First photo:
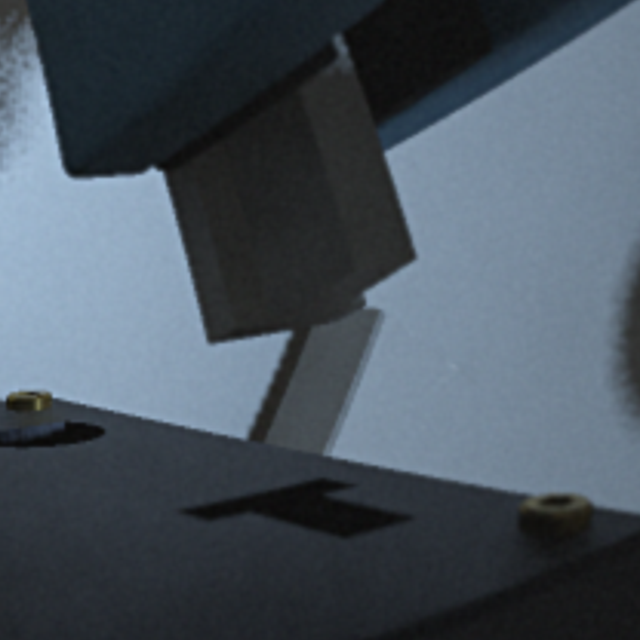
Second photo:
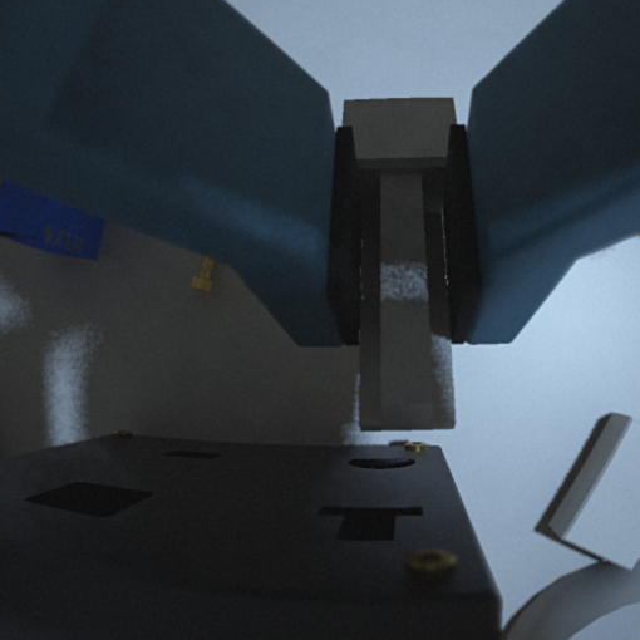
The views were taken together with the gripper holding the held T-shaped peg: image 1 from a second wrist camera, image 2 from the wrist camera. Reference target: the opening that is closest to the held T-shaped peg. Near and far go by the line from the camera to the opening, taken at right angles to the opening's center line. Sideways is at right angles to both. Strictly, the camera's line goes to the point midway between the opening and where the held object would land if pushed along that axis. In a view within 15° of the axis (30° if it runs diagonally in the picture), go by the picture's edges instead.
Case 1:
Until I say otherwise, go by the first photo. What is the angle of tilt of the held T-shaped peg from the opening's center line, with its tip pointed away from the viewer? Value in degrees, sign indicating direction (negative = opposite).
-16.5
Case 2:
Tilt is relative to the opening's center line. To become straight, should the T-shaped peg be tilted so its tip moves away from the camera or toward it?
It should be tilted so its tip moves away from the camera.
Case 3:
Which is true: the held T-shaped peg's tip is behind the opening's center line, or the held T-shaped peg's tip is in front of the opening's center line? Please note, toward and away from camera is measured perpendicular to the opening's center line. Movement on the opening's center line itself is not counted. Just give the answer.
Behind
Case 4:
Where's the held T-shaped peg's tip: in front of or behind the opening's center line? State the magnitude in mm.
Behind, 6 mm
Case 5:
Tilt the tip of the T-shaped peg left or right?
Left
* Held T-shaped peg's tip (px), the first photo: (329, 301)
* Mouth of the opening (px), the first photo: (313, 510)
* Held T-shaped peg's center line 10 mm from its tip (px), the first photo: (286, 155)
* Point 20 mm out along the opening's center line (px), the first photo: (315, 168)
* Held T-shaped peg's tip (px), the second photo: (407, 418)
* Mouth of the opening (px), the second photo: (368, 522)
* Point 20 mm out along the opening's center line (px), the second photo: (365, 349)
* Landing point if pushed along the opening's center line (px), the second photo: (408, 512)
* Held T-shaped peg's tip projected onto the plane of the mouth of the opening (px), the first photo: (324, 487)
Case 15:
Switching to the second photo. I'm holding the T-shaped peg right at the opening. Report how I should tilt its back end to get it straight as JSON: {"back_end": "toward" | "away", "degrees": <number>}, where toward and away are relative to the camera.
{"back_end": "toward", "degrees": 22.3}
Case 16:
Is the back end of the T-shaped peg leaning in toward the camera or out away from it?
away
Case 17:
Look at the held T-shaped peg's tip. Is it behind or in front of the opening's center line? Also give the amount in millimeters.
Behind, 4 mm
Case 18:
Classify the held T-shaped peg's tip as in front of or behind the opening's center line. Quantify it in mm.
Behind, 4 mm
